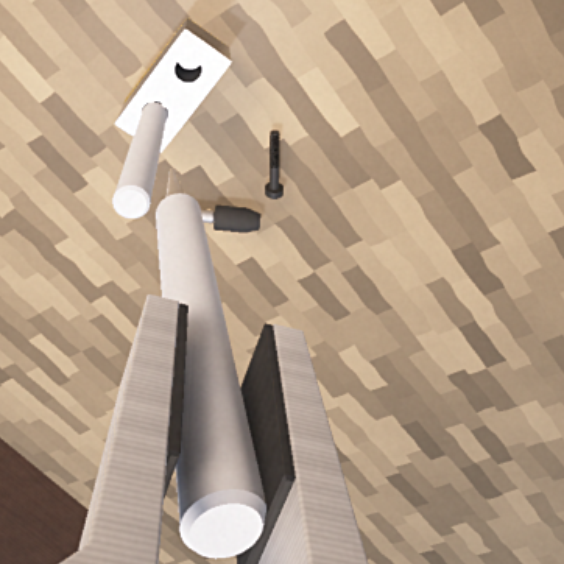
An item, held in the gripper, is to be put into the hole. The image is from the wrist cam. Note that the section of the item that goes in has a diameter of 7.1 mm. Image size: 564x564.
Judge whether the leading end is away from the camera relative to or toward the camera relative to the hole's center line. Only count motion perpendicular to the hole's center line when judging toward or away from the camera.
Away
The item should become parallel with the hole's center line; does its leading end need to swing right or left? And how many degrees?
Right, 8°
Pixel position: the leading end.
[172, 170]
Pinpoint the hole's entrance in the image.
[188, 69]
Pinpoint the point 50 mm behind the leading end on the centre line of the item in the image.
[189, 287]
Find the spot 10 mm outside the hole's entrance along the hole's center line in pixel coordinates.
[187, 77]
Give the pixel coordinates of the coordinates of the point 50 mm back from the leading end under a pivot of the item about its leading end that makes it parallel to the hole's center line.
[155, 287]
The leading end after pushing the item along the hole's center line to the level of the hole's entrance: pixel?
[184, 86]
